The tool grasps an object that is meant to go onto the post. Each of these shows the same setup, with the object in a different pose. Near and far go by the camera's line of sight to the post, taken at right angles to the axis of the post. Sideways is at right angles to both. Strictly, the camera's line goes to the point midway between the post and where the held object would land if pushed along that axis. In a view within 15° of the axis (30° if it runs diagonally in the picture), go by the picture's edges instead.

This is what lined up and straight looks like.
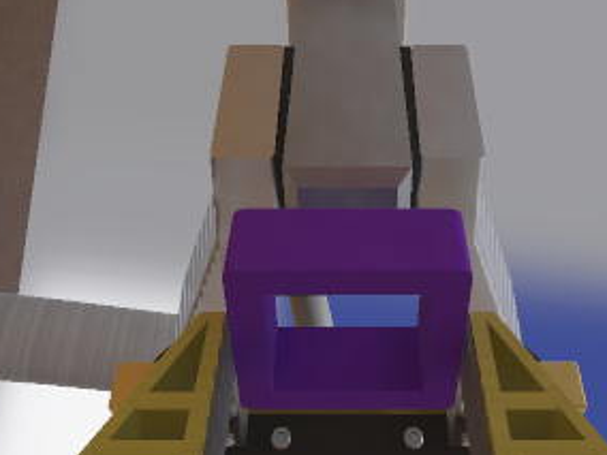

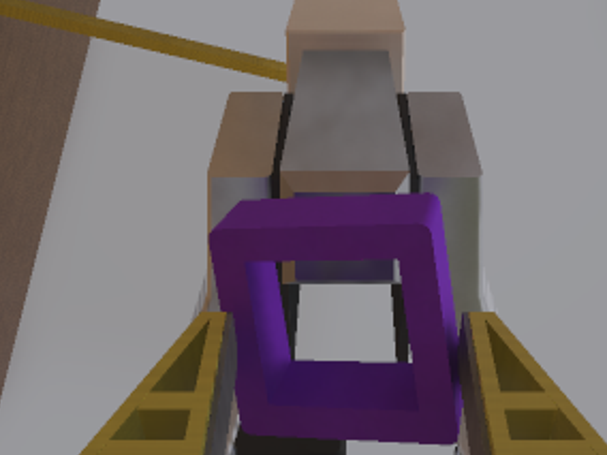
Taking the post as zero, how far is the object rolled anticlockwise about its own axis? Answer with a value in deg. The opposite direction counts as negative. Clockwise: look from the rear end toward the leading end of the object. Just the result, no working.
+9

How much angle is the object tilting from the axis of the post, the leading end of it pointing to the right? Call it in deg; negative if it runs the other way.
+14

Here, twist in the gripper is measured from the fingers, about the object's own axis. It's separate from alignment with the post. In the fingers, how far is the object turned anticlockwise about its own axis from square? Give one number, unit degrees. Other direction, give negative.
+8

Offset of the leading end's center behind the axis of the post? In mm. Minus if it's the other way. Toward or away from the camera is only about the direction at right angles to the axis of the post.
+4.7

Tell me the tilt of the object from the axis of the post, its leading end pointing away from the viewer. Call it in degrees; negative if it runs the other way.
+5
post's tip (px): (344, 237)

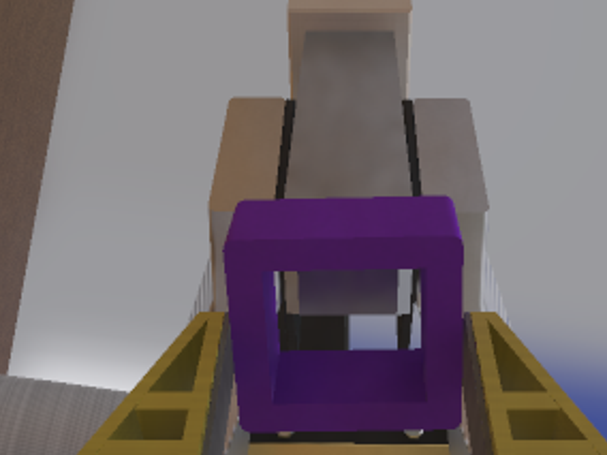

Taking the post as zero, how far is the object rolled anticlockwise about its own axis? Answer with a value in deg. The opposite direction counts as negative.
+2

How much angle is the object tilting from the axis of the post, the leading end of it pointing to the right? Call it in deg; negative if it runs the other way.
+1

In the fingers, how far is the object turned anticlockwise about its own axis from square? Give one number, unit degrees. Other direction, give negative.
+2

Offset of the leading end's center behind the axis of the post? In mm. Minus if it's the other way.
-1.8

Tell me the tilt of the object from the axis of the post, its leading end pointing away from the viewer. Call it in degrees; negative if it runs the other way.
+10
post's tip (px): (348, 279)

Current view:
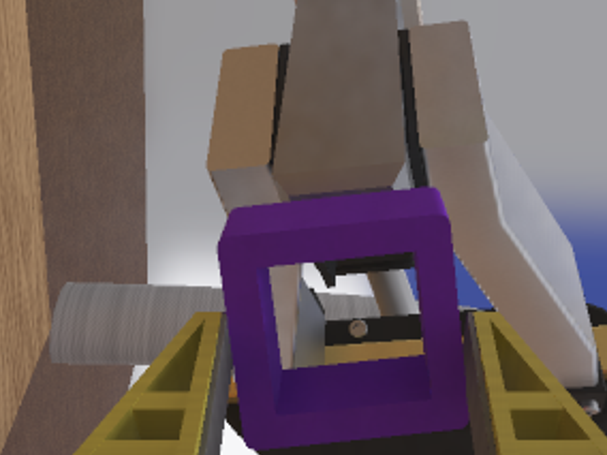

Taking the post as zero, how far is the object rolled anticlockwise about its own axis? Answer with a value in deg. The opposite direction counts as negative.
-3

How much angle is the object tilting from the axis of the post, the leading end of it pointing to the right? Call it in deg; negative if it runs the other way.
-1

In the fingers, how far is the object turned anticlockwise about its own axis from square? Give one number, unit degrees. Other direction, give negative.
+6

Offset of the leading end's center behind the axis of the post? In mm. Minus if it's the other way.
+5.0

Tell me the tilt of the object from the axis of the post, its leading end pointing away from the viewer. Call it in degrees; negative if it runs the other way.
+28
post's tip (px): (348, 224)

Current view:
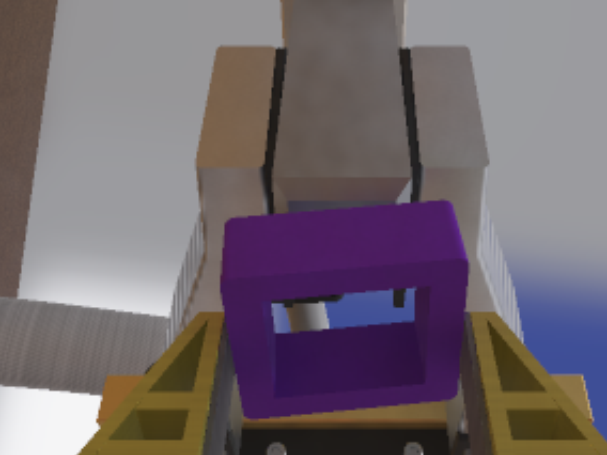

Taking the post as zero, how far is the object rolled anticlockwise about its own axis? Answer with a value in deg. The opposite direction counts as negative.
+2

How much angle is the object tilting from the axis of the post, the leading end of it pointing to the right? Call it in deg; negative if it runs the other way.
-5

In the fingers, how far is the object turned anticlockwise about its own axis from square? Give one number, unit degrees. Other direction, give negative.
+2

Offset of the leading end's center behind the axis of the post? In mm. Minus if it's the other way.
+3.7

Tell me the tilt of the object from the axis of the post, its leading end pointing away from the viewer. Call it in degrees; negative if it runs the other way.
+1
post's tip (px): (342, 237)

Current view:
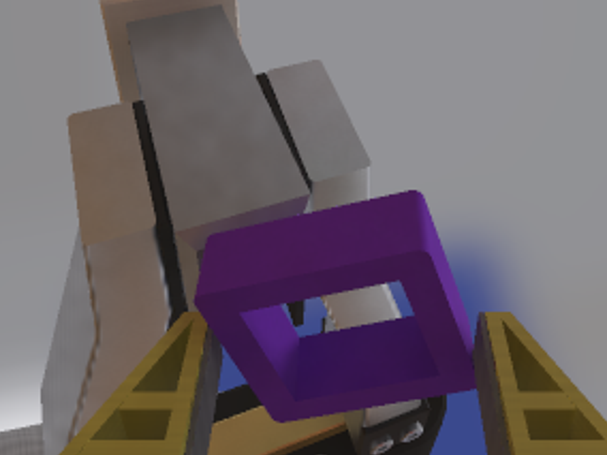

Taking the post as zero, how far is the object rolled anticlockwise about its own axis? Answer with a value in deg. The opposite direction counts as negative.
+17

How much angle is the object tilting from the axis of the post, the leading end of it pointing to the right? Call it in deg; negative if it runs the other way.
+21

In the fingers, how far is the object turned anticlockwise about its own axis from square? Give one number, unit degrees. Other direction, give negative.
+17
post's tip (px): (253, 271)

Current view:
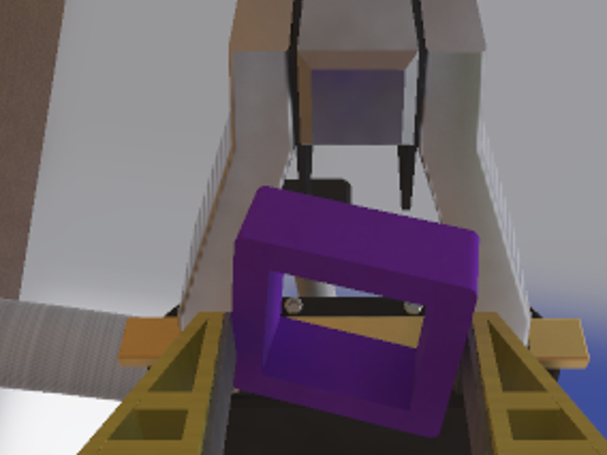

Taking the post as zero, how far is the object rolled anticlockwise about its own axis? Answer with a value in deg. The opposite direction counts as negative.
-6

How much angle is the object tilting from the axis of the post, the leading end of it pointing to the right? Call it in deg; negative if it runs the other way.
+11

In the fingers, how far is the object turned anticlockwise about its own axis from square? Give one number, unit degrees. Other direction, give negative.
-6

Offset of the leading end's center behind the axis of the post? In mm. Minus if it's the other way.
+10.8

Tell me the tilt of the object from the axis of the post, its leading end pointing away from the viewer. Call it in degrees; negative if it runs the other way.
+2
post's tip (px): (357, 107)

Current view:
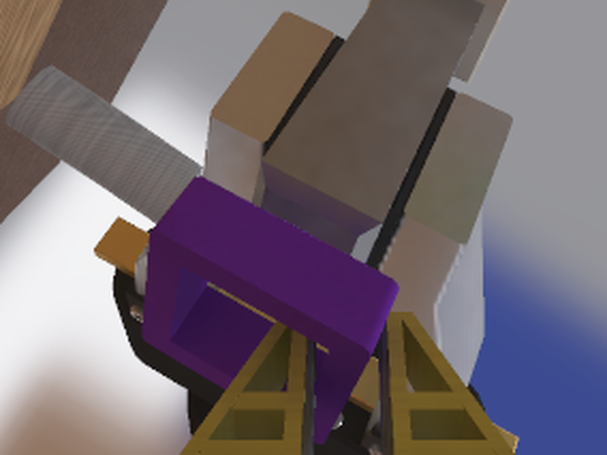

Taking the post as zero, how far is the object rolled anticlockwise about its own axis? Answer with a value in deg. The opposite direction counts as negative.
0

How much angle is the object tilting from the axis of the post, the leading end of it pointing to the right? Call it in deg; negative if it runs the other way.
0

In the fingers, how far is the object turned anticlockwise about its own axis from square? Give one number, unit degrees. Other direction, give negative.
-14

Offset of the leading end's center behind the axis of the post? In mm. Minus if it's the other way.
+0.2

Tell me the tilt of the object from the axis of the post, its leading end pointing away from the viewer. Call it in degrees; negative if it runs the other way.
0
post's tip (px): (302, 240)
